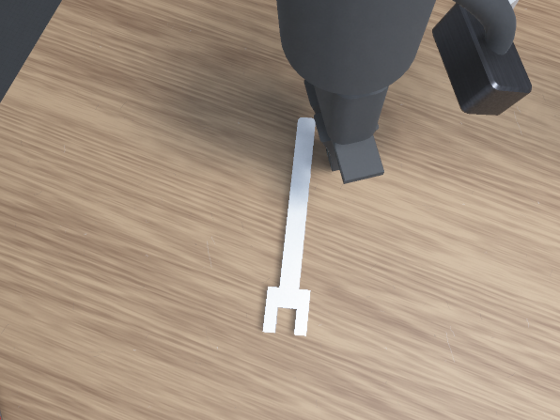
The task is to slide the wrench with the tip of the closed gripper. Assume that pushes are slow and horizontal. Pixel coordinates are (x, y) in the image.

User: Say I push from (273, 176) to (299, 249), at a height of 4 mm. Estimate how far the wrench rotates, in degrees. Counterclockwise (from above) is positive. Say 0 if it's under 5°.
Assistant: 0
